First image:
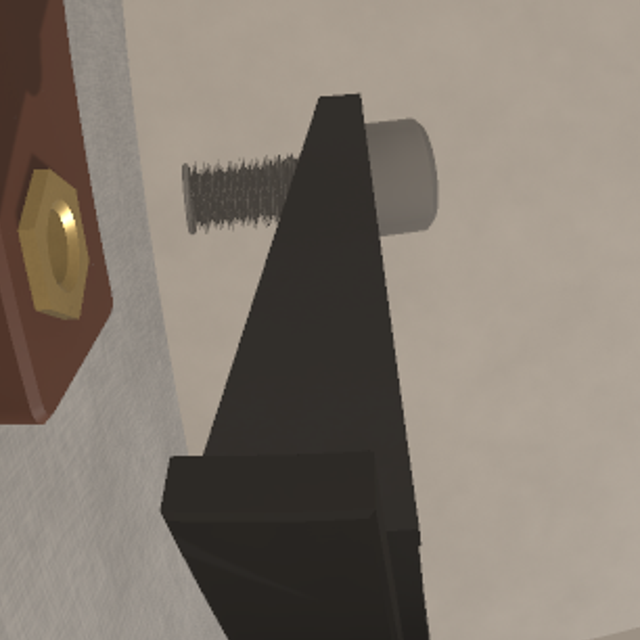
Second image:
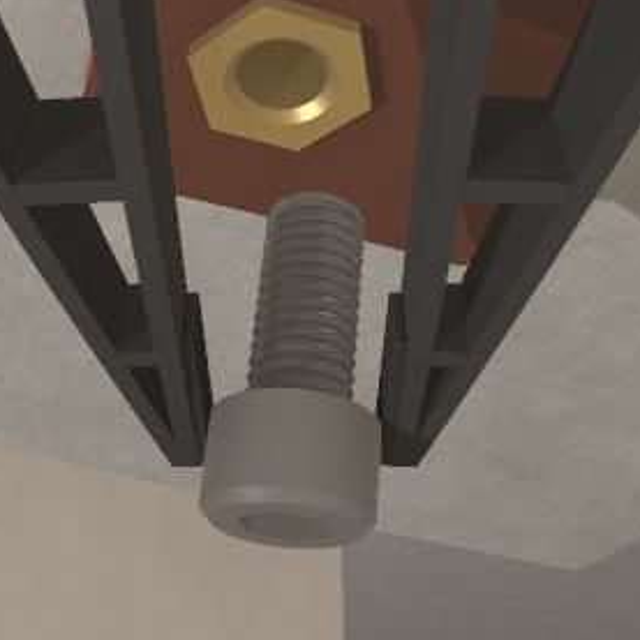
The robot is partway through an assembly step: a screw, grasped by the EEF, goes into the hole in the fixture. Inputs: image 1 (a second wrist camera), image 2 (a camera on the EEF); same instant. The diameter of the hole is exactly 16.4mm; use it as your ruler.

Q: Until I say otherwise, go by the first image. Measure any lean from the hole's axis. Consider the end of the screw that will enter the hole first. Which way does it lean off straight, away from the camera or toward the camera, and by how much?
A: Toward the camera, 8°
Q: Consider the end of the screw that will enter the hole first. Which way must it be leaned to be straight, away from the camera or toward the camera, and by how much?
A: Away from the camera, 8°
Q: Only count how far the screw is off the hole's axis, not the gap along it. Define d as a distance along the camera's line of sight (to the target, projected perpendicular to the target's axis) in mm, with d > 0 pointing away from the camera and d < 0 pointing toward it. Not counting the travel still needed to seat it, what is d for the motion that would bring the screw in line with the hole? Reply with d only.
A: -1
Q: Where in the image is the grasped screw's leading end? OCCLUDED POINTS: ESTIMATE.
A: (185, 199)
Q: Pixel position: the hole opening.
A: (64, 246)
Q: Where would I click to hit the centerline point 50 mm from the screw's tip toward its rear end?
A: (417, 174)
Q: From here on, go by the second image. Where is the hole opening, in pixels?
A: (281, 83)
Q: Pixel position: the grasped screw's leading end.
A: (316, 219)
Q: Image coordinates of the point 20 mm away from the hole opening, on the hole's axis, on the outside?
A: (280, 161)
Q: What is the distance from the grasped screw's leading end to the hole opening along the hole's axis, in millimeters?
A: 28 mm
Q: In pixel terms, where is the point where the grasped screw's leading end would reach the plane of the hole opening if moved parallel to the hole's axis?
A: (314, 106)
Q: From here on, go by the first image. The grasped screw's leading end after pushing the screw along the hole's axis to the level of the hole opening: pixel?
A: (61, 208)
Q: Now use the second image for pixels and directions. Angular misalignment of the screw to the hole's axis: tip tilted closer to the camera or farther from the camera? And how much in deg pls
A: closer, 6°
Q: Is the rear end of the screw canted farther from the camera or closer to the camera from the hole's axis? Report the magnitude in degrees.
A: farther, 6°
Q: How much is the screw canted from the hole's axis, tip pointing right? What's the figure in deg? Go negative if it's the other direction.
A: +5
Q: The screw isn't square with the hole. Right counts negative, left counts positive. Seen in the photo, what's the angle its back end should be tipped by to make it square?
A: -5°
